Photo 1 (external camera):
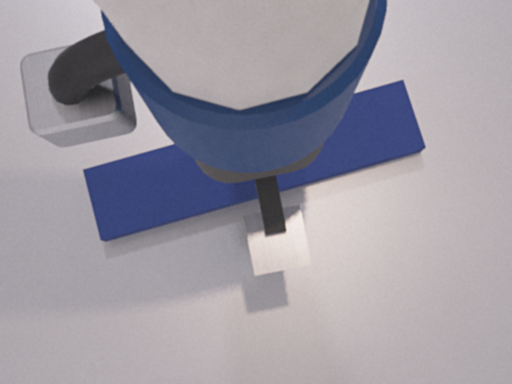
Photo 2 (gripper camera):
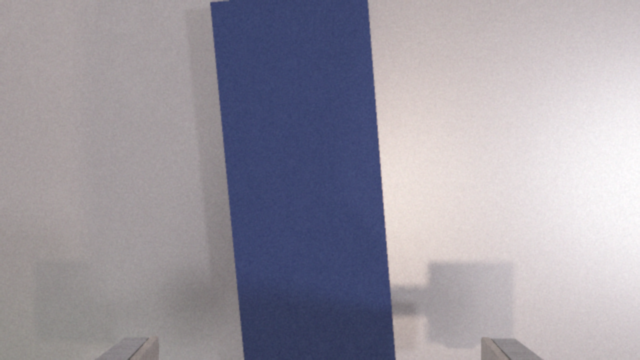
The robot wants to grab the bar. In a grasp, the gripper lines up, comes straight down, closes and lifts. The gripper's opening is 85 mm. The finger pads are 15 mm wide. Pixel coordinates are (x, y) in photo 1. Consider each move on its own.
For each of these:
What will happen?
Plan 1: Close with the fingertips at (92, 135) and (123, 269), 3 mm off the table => It's held firmly, and lifts cleanly.
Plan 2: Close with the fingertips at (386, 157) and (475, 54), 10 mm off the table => A finger hits the bar on the way in.
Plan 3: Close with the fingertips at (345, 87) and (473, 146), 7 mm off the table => It slips out as the fingers close.
